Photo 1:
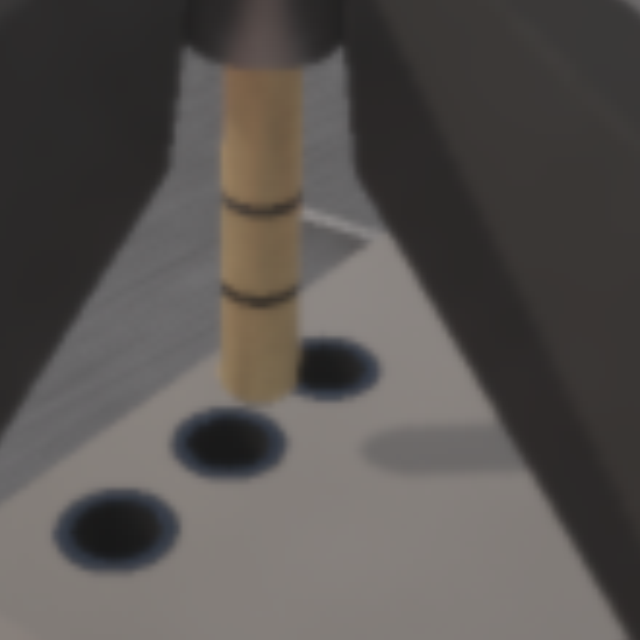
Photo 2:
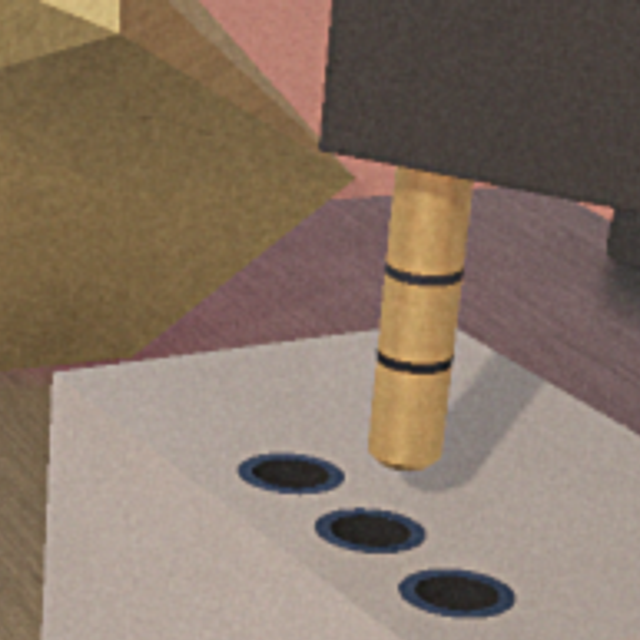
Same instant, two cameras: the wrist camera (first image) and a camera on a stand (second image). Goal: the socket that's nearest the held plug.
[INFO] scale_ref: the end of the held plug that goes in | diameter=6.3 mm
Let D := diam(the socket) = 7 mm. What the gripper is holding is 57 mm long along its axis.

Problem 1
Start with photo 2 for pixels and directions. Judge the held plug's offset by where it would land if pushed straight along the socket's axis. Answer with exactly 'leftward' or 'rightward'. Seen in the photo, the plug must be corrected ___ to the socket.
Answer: leftward
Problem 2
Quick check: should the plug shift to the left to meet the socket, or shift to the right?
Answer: It should shift to the left.
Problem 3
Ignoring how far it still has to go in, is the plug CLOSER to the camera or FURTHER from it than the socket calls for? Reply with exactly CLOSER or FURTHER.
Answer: FURTHER
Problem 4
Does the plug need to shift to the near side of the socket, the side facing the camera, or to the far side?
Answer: near
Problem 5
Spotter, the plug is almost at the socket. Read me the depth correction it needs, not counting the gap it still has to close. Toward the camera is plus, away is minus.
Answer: +2 mm
